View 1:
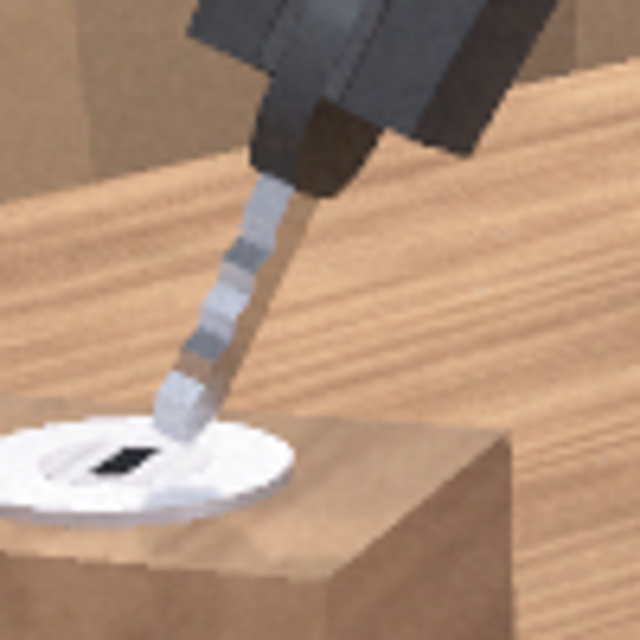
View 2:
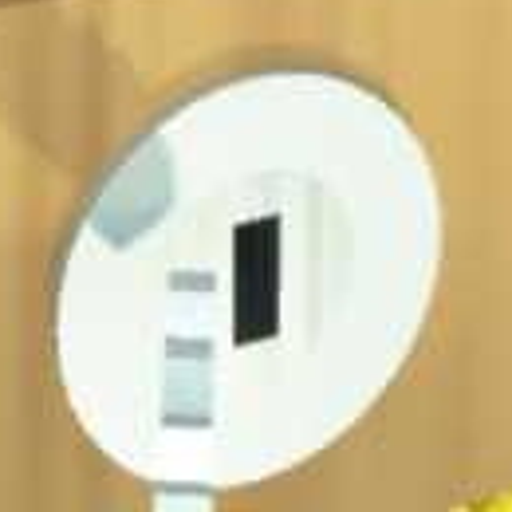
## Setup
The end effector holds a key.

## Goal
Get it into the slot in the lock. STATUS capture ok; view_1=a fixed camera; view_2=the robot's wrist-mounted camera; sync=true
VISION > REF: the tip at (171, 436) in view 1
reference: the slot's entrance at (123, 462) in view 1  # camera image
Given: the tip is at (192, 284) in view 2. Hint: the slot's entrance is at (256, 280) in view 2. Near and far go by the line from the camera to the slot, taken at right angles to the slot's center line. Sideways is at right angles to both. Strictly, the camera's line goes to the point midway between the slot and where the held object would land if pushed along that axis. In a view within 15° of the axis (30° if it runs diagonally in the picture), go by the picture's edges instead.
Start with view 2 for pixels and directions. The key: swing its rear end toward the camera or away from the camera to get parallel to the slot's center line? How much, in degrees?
toward, 5.6 degrees

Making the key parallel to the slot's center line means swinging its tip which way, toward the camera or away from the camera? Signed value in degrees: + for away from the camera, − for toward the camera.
5.6

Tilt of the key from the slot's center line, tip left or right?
right

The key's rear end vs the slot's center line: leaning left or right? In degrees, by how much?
left, 28.3 degrees

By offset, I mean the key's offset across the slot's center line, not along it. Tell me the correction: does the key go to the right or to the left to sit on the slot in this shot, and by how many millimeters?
To the right, 3.2 millimeters

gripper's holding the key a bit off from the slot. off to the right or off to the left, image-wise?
to the left

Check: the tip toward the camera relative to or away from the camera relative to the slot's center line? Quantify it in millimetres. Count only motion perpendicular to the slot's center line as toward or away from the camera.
toward, 5.4 mm

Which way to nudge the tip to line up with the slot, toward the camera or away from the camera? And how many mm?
away, 5.4 mm

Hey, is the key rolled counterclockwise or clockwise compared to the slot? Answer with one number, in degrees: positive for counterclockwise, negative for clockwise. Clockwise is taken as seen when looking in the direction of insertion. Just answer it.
1.2
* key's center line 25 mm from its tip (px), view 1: (318, 128)
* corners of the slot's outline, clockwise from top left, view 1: (83, 474), (125, 446), (163, 449), (121, 477)
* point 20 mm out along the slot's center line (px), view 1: (110, 202)
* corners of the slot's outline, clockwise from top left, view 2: (232, 223), (280, 212), (280, 335), (232, 349)
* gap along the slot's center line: 3.3 mm
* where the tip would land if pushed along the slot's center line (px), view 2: (172, 249)
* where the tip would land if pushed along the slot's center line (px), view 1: (173, 479)
